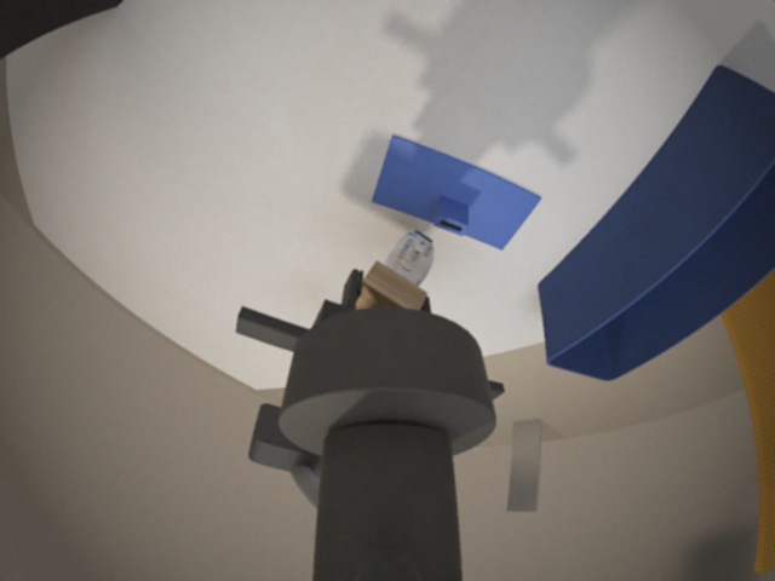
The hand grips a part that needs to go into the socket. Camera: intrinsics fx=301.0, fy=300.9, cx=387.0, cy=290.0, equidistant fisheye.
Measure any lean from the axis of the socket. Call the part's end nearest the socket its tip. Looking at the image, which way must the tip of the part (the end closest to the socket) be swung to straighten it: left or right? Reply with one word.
left
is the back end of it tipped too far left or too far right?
left
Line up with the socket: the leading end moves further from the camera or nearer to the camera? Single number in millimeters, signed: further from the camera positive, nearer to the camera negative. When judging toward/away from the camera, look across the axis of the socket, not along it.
-7.7
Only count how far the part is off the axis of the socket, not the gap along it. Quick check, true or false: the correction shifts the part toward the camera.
True
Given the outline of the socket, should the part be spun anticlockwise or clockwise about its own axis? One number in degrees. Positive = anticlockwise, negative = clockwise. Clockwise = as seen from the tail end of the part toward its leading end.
+5.8
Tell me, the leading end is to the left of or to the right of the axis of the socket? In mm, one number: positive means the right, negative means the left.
-16.4
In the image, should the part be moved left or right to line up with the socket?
Right
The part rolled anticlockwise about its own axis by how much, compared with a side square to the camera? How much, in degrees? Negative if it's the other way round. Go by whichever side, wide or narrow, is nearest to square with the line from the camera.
-3.3
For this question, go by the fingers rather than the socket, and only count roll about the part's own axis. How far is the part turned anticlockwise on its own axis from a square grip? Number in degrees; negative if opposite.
+5.5
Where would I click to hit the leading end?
(423, 236)
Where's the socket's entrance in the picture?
(451, 225)
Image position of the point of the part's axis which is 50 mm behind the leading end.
(393, 288)
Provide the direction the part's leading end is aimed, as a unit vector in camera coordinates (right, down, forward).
[0.40, -0.67, 0.62]
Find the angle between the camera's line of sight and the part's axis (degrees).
39.4 deg
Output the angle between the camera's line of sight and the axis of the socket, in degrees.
38.6 deg
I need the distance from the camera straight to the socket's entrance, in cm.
19.3 cm
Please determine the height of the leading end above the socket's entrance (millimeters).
4.3 mm
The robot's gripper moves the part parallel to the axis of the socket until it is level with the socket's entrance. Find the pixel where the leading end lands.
(424, 232)
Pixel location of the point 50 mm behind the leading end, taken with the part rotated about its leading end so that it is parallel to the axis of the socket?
(413, 297)
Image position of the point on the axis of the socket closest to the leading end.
(450, 230)
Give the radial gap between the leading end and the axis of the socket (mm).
18.1 mm
